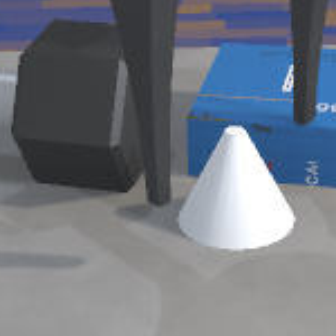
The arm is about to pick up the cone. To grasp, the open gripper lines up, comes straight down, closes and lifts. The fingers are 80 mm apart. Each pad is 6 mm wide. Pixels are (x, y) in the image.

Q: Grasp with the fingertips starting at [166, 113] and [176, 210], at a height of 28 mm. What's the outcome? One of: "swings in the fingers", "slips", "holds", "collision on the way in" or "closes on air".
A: closes on air
